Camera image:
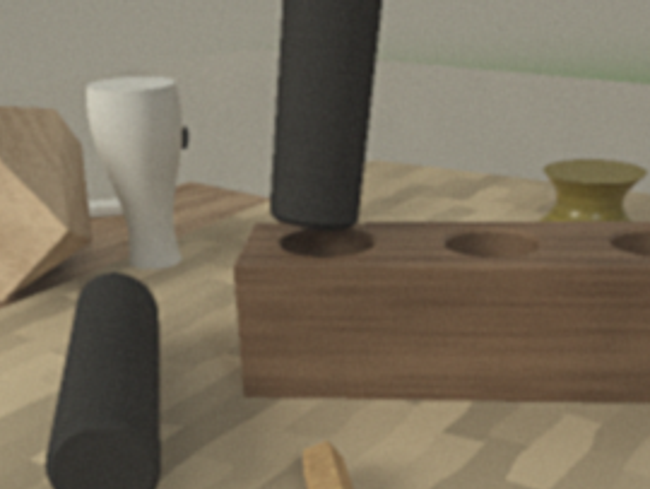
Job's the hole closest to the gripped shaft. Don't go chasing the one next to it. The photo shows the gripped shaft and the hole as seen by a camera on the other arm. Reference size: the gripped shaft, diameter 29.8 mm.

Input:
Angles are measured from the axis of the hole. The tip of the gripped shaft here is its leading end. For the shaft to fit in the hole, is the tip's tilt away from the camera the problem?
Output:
No
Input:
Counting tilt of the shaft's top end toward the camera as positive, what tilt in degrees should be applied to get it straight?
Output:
7.5°
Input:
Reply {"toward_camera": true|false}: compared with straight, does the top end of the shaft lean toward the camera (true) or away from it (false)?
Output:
{"toward_camera": false}
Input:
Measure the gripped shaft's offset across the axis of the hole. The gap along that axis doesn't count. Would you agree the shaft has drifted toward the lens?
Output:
No
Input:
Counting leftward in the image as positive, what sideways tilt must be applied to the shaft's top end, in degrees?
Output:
7.1°
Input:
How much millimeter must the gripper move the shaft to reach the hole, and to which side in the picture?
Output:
4.5 mm to the right
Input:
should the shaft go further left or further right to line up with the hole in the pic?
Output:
further right
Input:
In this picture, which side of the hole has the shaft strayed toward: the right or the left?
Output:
It has strayed toward the left.
